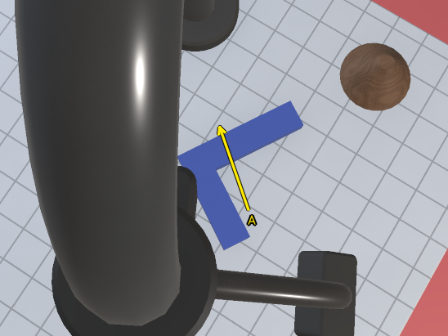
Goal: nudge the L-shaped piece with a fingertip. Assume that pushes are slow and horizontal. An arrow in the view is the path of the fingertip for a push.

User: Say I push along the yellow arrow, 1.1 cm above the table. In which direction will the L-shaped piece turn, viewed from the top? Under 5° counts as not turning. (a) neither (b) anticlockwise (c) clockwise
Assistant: a
